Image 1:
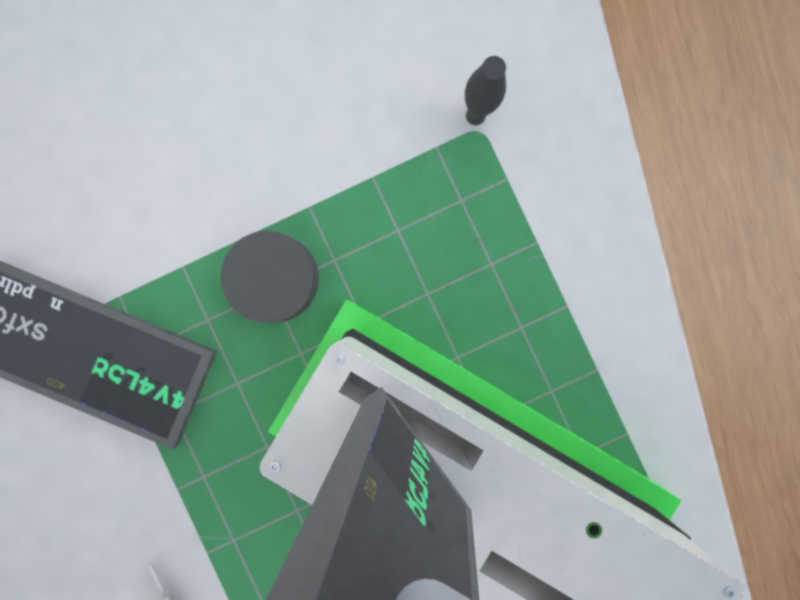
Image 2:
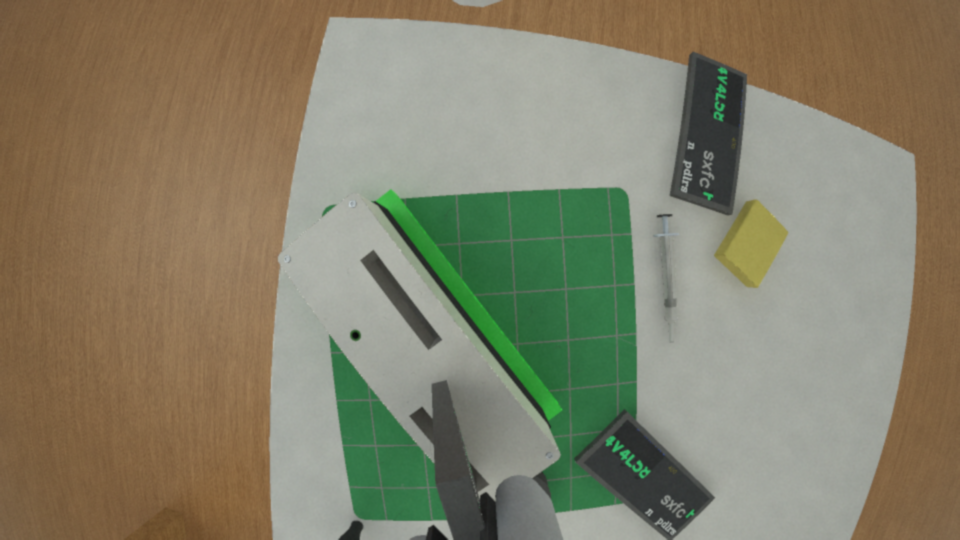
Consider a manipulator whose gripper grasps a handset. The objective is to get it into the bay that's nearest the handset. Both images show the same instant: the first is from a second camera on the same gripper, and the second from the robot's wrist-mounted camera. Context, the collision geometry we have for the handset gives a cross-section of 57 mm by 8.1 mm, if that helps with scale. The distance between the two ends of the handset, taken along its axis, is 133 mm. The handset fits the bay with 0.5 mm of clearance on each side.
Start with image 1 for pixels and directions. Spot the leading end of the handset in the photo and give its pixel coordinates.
x=417, y=454

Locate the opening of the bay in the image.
x=411, y=421

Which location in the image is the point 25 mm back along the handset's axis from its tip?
x=414, y=481

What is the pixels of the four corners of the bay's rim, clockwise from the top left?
x=350, y=370, x=483, y=450, x=471, y=471, x=338, y=391

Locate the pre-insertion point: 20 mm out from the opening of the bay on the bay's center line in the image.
x=411, y=432

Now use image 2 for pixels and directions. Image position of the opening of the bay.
x=449, y=451

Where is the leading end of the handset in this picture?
x=453, y=432

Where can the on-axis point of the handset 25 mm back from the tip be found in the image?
x=455, y=447

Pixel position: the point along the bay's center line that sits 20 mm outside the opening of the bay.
x=447, y=467

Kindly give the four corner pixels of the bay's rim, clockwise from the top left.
x=408, y=415, x=422, y=406, x=489, y=484, x=476, y=493

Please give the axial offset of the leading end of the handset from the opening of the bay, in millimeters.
2.1

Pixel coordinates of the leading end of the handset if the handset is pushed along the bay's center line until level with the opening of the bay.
x=453, y=431

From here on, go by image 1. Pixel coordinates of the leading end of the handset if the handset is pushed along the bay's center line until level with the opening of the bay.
x=417, y=452

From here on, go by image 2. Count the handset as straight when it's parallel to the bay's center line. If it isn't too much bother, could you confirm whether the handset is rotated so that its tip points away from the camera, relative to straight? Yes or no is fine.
Yes

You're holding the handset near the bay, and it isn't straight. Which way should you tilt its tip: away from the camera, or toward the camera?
toward

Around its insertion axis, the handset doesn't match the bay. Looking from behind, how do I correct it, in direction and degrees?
Counter-clockwise by 24°

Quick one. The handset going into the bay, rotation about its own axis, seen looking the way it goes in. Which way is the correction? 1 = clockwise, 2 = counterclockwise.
2

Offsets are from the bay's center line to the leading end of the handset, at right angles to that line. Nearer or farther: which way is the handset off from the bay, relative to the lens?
Nearer

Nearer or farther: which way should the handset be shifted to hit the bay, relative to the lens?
Farther

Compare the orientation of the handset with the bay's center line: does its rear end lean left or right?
right

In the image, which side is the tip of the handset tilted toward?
Left

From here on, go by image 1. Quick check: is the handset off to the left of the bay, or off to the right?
It's off to the right.

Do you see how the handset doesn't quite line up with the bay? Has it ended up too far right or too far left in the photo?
It's ended up too far right.
